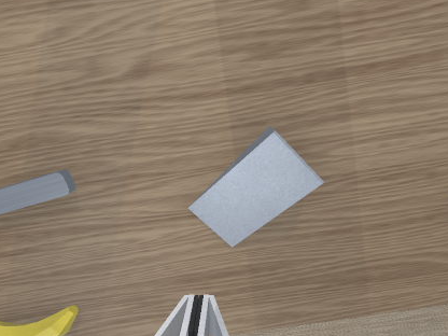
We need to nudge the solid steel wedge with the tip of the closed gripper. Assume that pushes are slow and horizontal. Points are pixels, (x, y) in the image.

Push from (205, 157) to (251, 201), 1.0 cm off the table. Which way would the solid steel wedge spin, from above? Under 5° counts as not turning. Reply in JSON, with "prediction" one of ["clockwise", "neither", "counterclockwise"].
{"prediction": "counterclockwise"}
